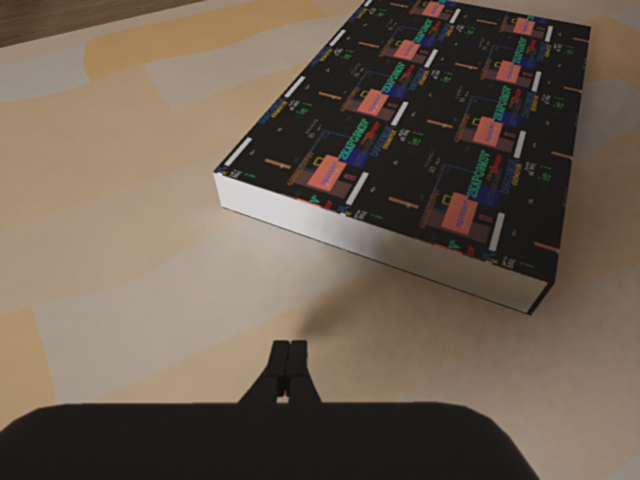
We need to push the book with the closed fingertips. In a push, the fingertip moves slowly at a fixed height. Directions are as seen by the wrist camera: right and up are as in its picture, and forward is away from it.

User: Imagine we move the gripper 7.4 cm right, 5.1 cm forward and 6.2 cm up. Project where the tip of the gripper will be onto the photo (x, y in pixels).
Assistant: (456, 189)

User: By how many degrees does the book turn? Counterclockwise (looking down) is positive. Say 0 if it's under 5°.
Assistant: 12
